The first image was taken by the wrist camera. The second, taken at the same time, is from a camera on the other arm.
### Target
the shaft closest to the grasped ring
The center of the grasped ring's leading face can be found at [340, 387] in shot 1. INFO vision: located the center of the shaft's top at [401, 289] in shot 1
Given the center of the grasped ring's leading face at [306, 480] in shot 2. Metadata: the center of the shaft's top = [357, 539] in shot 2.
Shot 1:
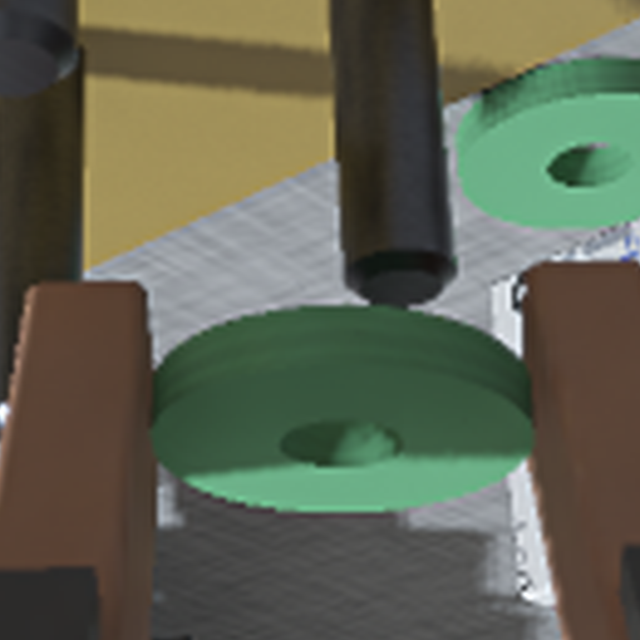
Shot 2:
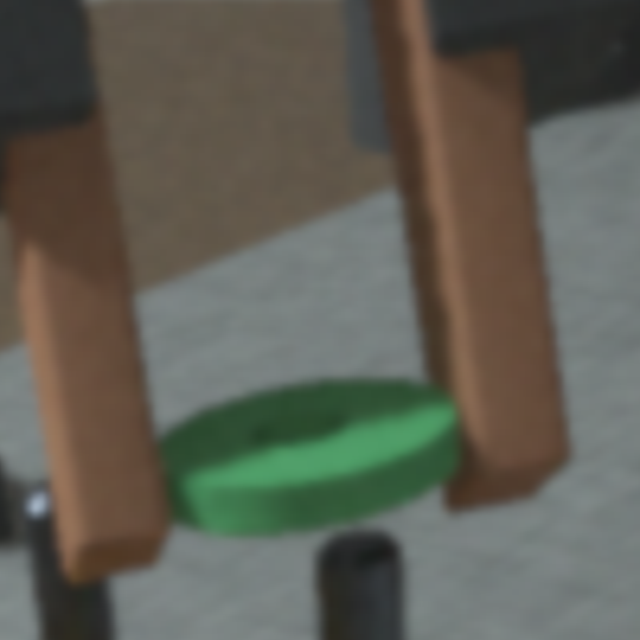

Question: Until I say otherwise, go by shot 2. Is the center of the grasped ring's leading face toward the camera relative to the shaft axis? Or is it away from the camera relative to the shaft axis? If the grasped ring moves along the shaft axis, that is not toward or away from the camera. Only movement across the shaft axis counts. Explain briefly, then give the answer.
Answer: Shot 2: leading end at [306, 480], shaft at [357, 539]
Shot 1: leading end at [340, 387], shaft at [401, 289]
Let g be the gap along the axis, d the offset away from shot 2's camera, and s the offset to the right in shot 2
s ≈ -4.6 mm
In shot 2 it looks 5.9 mm out along the axis: 0.94 g + 0.33 d = 5.9
In shot 1 it looks 7.2 mm out along the axis: 0.89 g - 0.44 d + 0.12 s = 7.2
Solving: g = 7.3 mm, d = -2.9 mm
Final answer: Toward
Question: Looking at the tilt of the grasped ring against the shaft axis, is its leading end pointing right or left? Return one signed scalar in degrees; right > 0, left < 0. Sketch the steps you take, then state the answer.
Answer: Leading end at [306, 480]
10 mm back along its center line: [295, 373]
If it were straight, that would be at [300, 372]
The difference has a component of 4.2 px left
At about 10.71 px/mm, that's 4.2 / 10.71 = 0.4 mm
Its back end leans asin(0.4 / 10) = 2° that way, so its leading end points right
Final answer: 2
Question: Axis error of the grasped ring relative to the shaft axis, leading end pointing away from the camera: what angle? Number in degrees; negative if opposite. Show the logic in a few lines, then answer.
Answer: If it were straight, the grasped ring would be seen about 72° from end-on
It's seen about 71° from end-on
Its back end leans 72 - 71 = 1° toward the camera, so its leading end points away from the camera
Final answer: 1
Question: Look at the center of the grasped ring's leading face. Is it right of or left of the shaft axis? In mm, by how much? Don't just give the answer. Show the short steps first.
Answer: Leading end at [306, 480], shaft at [357, 539]
Gap along the axis ≈ 7.3 mm
Pushed straight on, it lands at [311, 554]
Its miss has a component of 47.3 px left
Scale that way ≈ 10.21 px/mm
Offset = 47.3 / 10.21 = 4.6 mm
Final answer: Left, 4.6 mm
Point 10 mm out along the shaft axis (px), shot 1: [409, 407]
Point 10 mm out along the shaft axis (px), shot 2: [352, 436]
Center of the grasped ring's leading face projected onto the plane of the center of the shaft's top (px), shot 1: [336, 303]
